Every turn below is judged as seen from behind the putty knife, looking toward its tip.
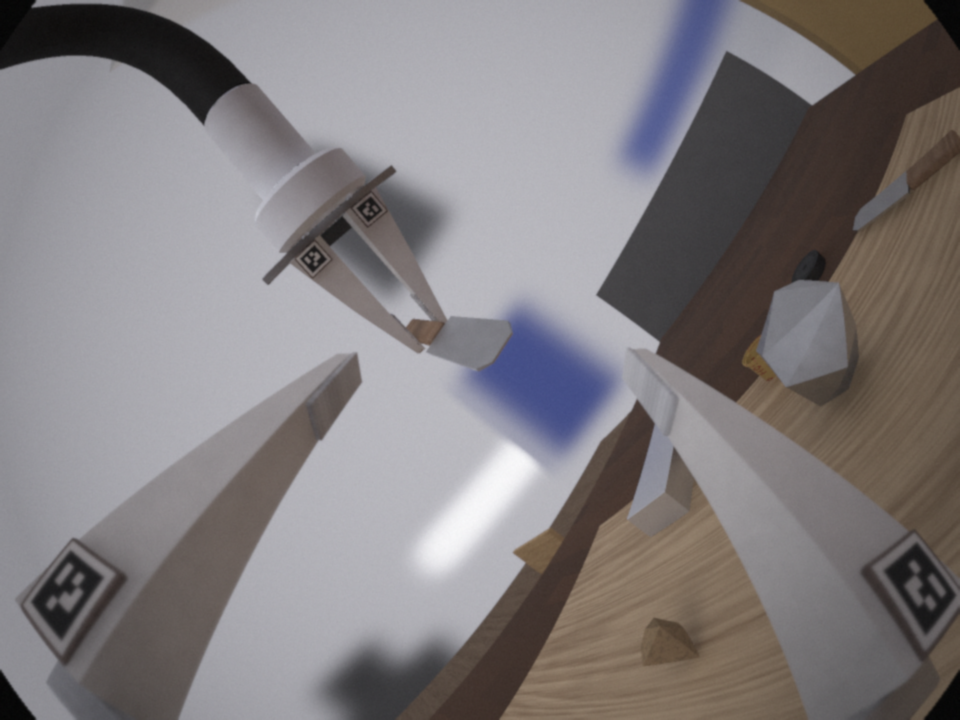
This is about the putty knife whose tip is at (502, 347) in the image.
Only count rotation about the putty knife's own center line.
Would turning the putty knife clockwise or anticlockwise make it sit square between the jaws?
anticlockwise
